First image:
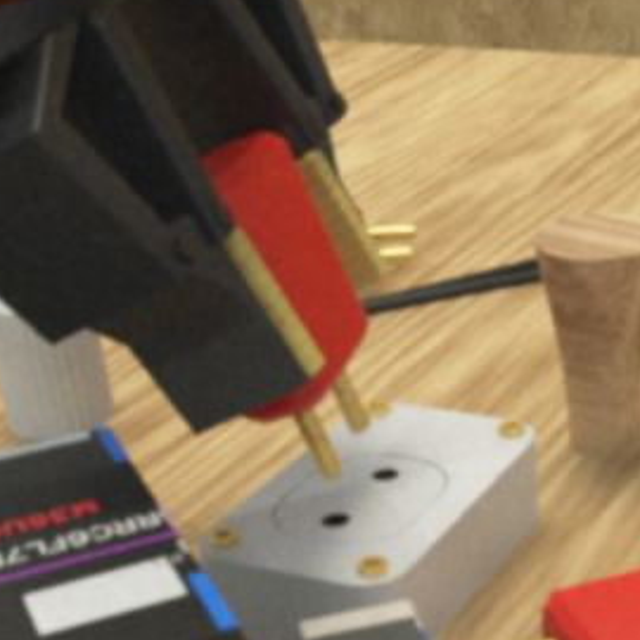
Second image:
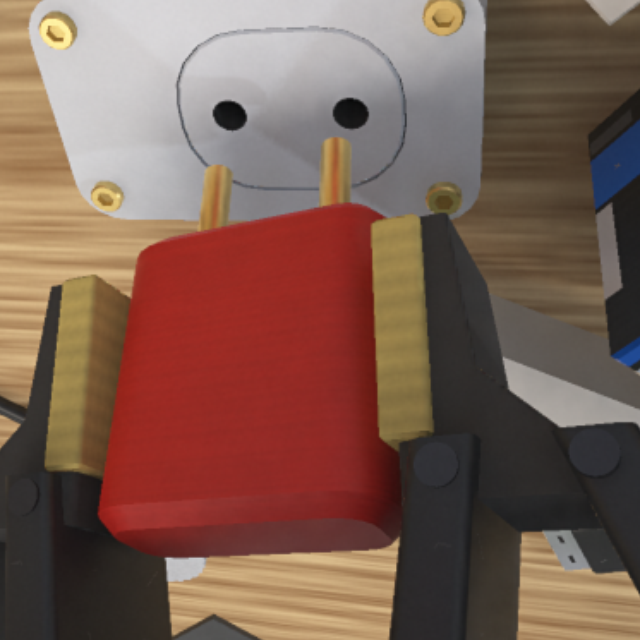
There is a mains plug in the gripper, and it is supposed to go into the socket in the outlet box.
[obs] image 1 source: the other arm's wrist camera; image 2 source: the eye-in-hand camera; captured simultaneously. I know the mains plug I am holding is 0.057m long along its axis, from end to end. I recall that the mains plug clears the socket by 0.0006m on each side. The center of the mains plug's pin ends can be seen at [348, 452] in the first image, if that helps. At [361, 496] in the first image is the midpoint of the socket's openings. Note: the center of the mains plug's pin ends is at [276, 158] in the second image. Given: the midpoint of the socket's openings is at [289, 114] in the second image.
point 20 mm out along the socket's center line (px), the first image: [349, 400]
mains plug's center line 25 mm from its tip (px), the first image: [290, 333]
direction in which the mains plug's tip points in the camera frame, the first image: [0.36, 0.82, 0.44]
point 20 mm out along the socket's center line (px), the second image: [264, 191]
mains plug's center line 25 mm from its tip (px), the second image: [265, 304]
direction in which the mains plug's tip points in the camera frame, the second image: [0.07, -0.87, 0.49]
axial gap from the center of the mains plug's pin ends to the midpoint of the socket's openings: 0.009 m
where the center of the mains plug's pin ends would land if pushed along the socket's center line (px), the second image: [286, 126]
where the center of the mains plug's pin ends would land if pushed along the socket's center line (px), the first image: [353, 493]
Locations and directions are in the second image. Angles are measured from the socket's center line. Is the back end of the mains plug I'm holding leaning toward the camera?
No.
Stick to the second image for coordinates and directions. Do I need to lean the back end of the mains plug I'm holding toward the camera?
Yes.
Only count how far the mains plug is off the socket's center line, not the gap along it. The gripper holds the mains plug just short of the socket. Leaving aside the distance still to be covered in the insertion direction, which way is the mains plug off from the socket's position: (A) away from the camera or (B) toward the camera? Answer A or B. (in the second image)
A
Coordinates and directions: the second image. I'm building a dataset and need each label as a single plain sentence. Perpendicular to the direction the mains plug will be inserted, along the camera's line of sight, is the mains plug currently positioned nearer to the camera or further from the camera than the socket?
It is positioned further from the camera.
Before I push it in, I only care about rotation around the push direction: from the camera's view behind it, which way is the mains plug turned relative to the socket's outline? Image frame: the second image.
Counterclockwise
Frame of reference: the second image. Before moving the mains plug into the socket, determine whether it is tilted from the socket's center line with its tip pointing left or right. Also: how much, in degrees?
11.0° left
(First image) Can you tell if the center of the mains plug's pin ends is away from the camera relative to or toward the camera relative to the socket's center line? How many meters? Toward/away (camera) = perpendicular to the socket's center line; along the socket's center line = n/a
0.002 m away
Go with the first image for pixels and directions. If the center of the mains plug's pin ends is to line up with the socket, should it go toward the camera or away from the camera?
toward
